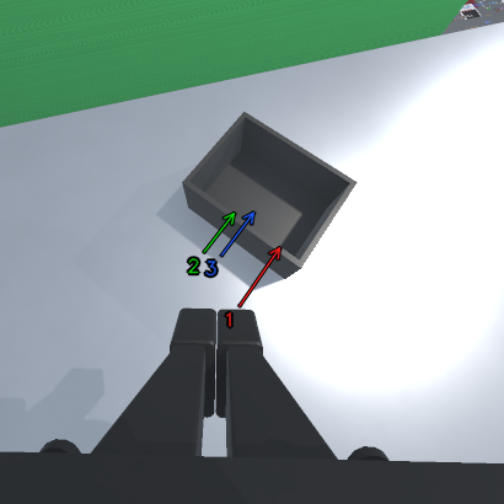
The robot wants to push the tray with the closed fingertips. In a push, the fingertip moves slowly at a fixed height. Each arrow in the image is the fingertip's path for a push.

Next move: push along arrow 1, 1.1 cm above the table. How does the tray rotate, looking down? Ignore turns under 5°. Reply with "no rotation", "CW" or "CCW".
CCW
